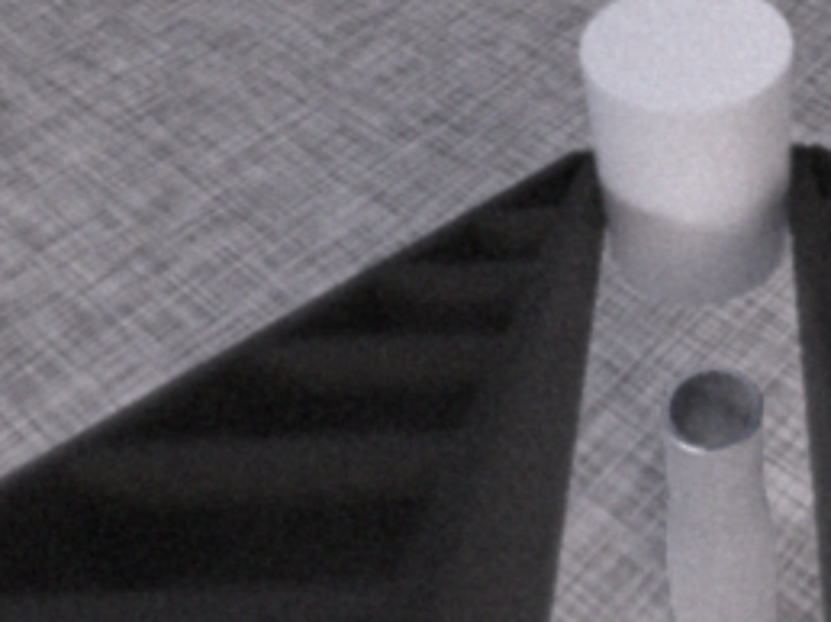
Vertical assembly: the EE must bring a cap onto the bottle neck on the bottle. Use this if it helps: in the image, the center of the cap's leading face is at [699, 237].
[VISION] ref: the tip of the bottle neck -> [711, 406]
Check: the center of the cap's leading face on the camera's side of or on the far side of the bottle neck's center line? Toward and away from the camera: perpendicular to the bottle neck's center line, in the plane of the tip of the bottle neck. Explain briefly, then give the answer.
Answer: Bottom at [699, 237], bottle neck at [711, 406]
Gap along the axis ≈ 47.0 mm
Pushed straight on, it lands at [714, 460]
Its miss has a component of 53.6 px towards the camera
Scale that way ≈ 6.01 px/mm
Offset = 53.6 / 6.01 = 8.9 mm
Answer: Camera's side
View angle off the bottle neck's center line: 33°
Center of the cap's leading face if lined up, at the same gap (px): [696, 180]
